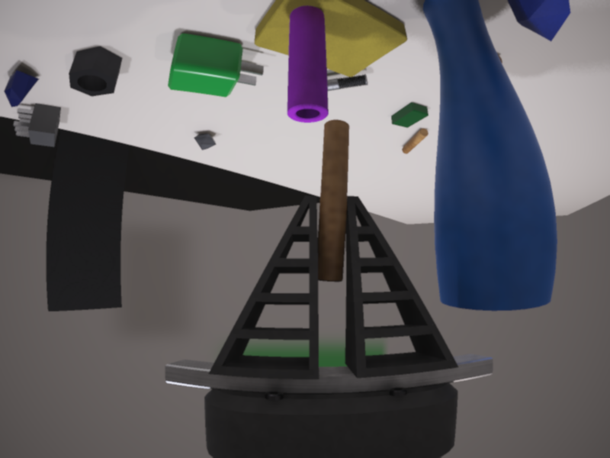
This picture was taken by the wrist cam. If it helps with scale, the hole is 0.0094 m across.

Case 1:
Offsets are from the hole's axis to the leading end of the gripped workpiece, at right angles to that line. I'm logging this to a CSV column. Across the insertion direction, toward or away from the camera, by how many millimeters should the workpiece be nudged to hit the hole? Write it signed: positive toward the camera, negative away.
-7.7

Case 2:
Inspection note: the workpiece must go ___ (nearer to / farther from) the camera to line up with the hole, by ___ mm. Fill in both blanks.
Farther from, 7.7 mm

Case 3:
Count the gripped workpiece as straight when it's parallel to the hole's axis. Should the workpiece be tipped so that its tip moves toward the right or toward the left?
Its tip should move toward the left.

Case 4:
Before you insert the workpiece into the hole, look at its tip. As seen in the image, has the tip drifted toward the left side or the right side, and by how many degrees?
The right side, 4 degrees

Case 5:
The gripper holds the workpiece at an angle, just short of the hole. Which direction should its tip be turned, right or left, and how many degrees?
Left, 4 degrees

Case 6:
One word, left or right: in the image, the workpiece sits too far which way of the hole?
right

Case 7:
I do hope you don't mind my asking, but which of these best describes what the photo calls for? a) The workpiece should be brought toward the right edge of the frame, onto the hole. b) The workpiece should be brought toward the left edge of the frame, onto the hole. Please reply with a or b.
b

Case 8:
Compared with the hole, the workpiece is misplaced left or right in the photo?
Right
